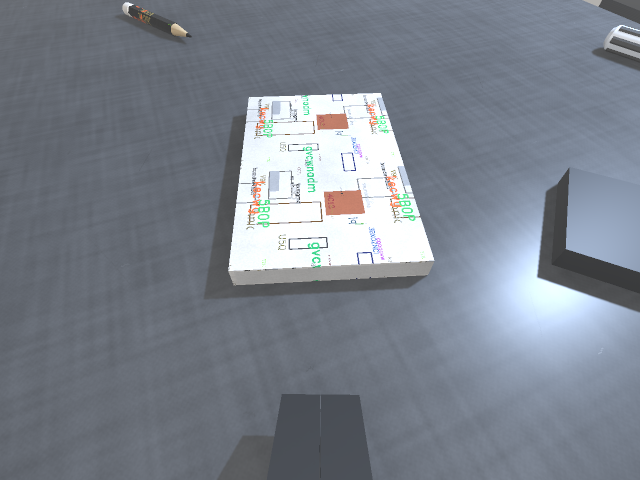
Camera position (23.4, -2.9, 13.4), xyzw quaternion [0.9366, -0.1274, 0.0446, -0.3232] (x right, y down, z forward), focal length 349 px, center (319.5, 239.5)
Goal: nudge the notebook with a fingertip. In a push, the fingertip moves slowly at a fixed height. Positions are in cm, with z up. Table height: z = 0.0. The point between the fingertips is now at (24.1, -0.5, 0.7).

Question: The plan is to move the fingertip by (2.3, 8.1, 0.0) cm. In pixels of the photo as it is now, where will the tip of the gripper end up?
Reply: (320, 224)

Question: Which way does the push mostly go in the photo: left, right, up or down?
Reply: up

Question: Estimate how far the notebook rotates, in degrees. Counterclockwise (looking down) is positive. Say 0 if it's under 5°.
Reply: 0
